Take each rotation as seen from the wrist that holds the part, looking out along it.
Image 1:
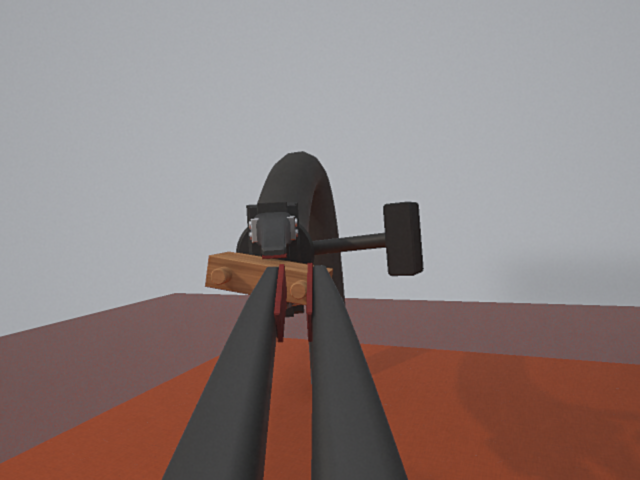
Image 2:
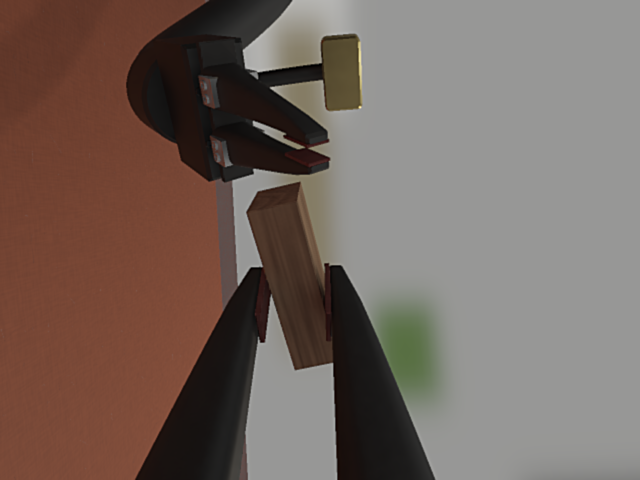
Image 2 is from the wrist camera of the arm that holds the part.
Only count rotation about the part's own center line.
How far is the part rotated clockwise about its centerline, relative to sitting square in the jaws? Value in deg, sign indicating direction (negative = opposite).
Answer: -12
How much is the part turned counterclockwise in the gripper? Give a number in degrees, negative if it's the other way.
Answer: 12
